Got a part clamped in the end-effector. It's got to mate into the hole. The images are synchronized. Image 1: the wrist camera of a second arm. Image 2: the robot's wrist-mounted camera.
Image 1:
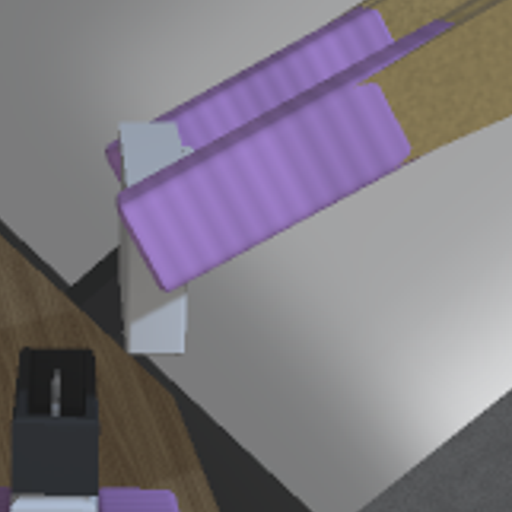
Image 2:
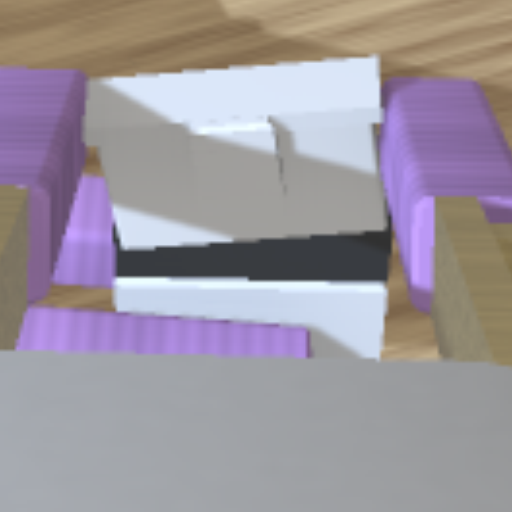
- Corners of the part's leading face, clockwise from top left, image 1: [118, 267], [168, 268], [184, 356], [126, 356]
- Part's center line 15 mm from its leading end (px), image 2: [232, 102]
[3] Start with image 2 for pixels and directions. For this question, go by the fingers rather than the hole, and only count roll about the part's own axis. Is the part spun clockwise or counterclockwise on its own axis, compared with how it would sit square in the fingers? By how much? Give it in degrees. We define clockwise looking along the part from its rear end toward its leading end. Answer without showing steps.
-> 0.0°
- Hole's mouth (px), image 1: [56, 380]
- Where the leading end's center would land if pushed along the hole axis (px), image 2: [252, 273]
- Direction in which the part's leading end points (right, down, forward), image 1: [-0.01, 0.94, 0.34]
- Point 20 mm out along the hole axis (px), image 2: [258, 49]
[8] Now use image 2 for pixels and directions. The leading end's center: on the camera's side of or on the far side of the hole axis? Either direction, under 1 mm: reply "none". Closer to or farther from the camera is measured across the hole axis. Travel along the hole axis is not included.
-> Camera's side
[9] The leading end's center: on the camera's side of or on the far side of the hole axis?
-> Camera's side
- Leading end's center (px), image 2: [254, 218]
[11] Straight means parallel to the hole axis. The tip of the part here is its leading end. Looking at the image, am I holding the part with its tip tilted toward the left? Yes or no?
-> No
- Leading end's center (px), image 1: [149, 309]
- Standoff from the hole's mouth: 7.7 mm
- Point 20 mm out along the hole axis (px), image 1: [60, 187]
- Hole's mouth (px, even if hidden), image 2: [253, 196]
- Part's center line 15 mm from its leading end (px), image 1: [153, 166]
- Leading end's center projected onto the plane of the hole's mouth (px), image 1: [146, 382]
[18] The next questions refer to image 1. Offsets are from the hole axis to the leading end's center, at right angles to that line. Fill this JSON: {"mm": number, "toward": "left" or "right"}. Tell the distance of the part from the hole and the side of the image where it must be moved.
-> {"mm": 9.2, "toward": "left"}
